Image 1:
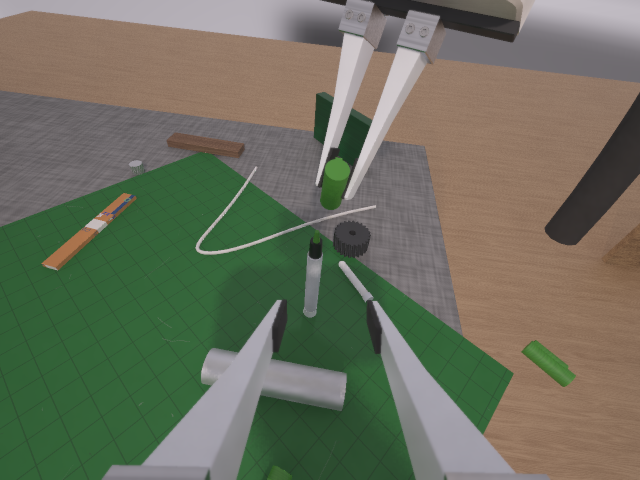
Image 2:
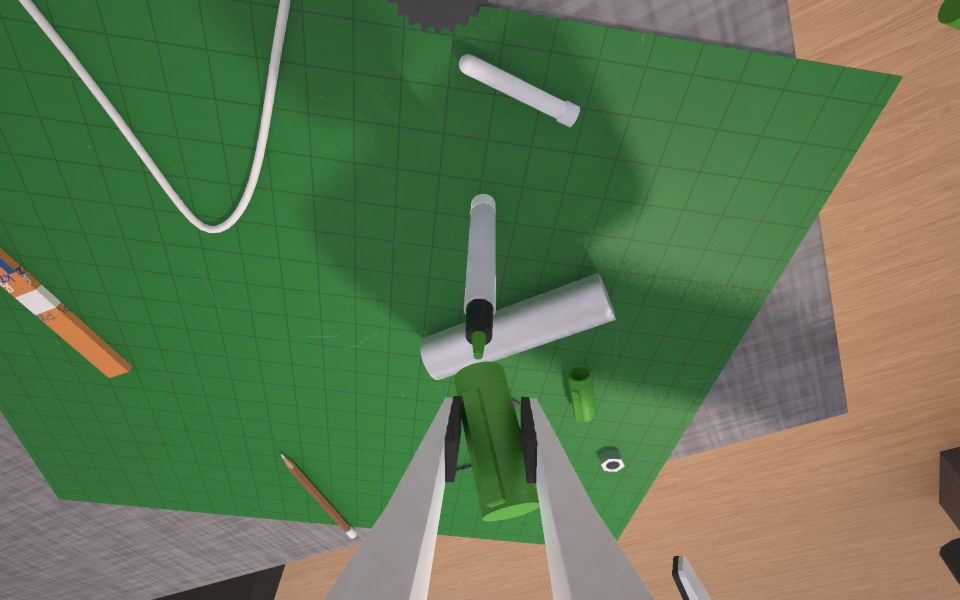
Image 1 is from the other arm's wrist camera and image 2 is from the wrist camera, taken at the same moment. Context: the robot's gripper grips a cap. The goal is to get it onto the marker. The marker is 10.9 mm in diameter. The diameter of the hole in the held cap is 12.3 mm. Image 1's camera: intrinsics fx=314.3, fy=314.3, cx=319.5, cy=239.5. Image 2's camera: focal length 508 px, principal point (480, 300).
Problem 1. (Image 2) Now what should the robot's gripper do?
Tilt the cap's tail end 14 deg left and 18 deg to the near side, pivoting on its leading end. Shift the cap 13.4 mm to the far side. Then slide it straight on.
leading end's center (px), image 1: (330, 200)
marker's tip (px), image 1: (317, 231)
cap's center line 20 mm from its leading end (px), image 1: (333, 186)
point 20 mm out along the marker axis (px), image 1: (319, 211)
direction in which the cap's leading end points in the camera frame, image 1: [-0.07, 0.36, 0.93]
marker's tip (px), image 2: (478, 356)
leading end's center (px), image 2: (478, 373)
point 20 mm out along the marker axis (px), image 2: (476, 399)
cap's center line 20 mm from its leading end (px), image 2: (493, 437)
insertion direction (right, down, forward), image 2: [0.02, -0.61, 0.79]
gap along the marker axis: 21.5 mm
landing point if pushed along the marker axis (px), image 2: (480, 327)
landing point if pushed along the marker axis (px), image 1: (328, 222)

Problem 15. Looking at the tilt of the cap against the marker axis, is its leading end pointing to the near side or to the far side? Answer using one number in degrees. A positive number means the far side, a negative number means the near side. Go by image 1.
+23

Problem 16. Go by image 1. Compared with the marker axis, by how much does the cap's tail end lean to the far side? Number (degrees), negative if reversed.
-23

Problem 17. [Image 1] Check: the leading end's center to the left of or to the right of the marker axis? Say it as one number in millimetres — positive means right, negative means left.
+7.5

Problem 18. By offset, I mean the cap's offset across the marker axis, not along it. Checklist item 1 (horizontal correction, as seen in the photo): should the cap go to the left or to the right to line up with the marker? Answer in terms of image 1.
Left

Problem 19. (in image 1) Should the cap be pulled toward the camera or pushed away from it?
pulled

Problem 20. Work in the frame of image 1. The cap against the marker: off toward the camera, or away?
away
